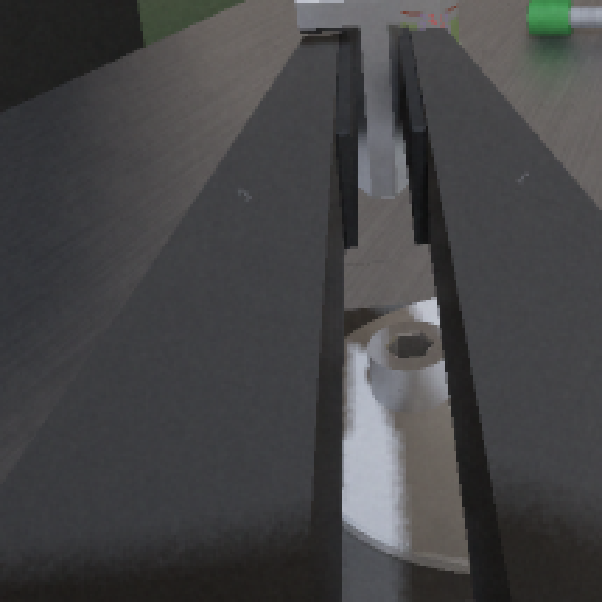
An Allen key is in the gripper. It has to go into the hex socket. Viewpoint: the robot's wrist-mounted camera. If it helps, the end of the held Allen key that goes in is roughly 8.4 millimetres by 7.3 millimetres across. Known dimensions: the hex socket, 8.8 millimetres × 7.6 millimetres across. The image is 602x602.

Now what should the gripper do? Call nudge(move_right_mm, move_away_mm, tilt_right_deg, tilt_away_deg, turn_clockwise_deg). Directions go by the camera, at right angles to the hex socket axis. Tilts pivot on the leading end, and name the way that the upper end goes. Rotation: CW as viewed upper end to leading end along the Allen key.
nudge(2.4, 8.3, -1, 6, -2)
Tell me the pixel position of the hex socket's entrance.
(409, 344)
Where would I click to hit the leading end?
(383, 187)
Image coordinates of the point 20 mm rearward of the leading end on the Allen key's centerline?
(377, 80)
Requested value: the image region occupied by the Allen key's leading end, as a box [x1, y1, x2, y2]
[363, 177, 403, 197]
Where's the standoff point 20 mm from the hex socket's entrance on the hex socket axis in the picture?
(403, 260)
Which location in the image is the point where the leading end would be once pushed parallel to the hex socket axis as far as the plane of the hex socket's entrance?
(399, 371)
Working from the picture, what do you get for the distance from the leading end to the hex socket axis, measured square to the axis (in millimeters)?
8.7
